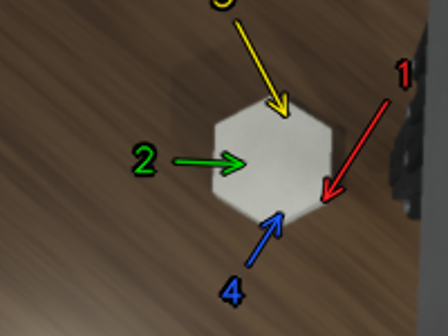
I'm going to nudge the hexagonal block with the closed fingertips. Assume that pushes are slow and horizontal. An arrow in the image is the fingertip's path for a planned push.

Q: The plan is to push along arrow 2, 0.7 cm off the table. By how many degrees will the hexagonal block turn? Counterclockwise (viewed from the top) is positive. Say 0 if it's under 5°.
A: 0
